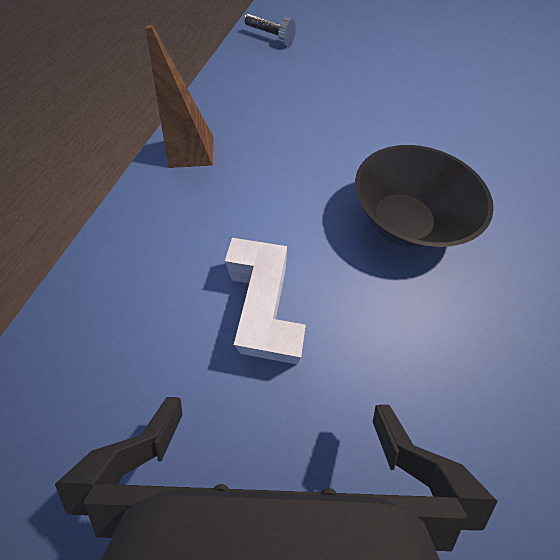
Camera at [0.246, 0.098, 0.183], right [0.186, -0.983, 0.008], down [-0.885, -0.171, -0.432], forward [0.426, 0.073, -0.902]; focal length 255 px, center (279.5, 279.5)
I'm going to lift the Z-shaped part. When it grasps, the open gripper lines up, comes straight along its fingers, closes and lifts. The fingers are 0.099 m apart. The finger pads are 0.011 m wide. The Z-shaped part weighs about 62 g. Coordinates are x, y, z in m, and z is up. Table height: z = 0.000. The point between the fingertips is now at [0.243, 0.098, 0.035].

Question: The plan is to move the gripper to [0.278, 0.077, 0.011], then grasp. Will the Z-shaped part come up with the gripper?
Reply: No.

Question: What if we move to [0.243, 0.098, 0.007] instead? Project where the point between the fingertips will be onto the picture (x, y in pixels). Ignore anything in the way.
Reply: [277, 408]

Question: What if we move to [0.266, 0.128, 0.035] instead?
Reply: [232, 353]

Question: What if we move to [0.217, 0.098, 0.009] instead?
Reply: [268, 458]

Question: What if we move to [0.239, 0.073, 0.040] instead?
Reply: [326, 429]

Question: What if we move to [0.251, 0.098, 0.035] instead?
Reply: [280, 393]

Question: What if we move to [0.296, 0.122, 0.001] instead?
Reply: [259, 321]
